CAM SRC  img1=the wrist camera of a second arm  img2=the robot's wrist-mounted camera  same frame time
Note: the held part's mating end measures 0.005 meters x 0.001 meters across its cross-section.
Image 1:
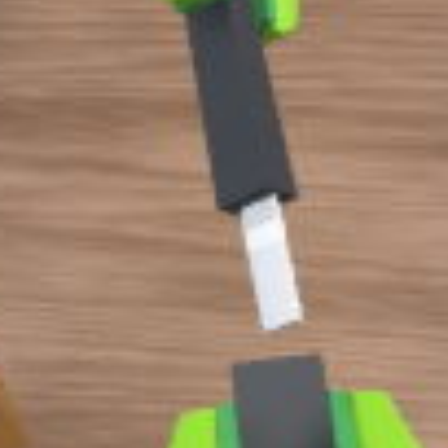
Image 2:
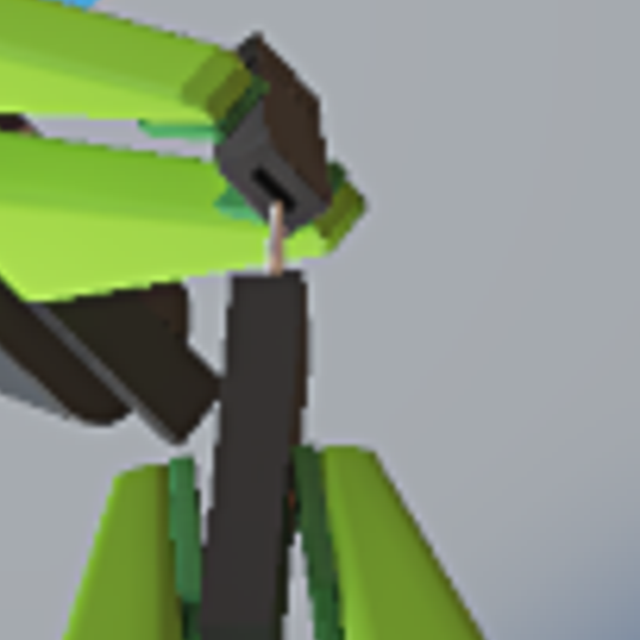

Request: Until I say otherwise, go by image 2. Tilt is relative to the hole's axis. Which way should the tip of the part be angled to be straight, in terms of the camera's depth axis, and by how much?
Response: Toward the camera, 2°

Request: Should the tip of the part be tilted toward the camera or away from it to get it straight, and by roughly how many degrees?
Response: Toward the camera, 2°
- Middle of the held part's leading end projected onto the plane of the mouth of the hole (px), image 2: (276, 203)
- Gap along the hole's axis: 4 mm
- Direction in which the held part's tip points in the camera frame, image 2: [0.15, -0.40, 0.90]

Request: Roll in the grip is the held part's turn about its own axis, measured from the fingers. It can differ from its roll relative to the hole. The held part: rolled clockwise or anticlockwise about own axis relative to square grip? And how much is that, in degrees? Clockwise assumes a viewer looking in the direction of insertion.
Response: 0°
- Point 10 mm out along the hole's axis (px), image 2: (279, 245)

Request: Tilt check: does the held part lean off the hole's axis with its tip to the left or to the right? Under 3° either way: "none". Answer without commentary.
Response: Right

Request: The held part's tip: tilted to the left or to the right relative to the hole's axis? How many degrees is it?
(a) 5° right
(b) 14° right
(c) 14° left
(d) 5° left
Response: a
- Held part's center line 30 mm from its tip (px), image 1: (234, 85)

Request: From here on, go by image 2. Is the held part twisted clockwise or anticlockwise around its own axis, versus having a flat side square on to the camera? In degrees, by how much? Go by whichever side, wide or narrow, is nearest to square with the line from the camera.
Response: Hard to tell from this view: probably between 5° clockwise and 26° anticlockwise. I'd look again from closer, or from another side.

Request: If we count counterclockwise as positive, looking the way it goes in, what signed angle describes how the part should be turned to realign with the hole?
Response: 34°

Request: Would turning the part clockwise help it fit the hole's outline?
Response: No.
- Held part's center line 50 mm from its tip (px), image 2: (247, 565)

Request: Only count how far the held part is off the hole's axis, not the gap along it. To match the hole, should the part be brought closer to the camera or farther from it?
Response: Closer

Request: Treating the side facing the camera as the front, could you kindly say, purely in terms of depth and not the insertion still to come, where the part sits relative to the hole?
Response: Behind it
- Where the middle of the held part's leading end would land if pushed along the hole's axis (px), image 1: (287, 362)
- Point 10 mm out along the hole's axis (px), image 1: (266, 280)

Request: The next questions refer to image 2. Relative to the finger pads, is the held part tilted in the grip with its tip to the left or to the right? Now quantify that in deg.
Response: Right, 7°
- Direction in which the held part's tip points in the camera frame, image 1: [0.16, 0.87, -0.46]
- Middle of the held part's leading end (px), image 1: (283, 326)
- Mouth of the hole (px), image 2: (274, 190)
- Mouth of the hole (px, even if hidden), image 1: (277, 366)
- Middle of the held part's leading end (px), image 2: (278, 225)

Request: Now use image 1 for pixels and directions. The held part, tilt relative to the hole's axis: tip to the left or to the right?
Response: Right

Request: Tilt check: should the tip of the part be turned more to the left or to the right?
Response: left
